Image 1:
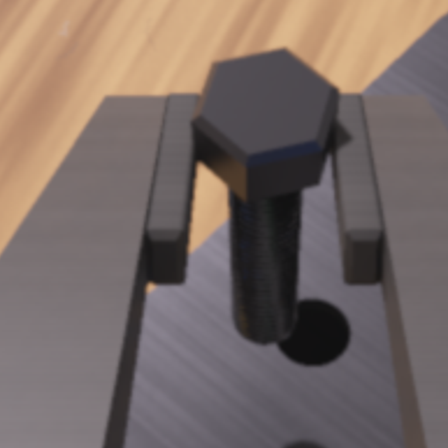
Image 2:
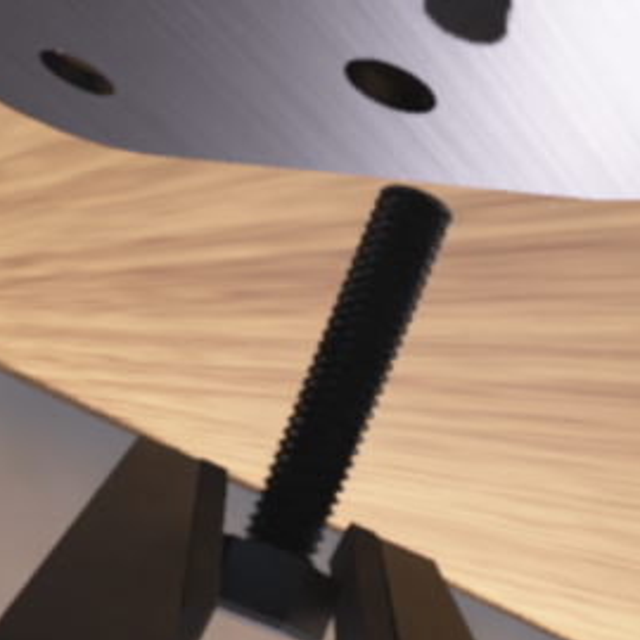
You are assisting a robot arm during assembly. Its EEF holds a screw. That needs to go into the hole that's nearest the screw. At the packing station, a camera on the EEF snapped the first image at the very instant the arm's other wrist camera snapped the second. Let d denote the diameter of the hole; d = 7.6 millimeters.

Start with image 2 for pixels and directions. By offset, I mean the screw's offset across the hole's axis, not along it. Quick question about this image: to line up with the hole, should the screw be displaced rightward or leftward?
It should be displaced leftward.
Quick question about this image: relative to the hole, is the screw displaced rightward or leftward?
It's displaced rightward.
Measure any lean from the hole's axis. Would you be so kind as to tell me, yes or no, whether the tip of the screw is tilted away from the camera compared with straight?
Yes
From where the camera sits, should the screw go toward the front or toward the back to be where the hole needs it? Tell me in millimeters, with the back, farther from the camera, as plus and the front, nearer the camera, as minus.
+2.2 mm
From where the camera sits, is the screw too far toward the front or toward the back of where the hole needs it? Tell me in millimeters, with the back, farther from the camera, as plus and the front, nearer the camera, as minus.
-2.2 mm
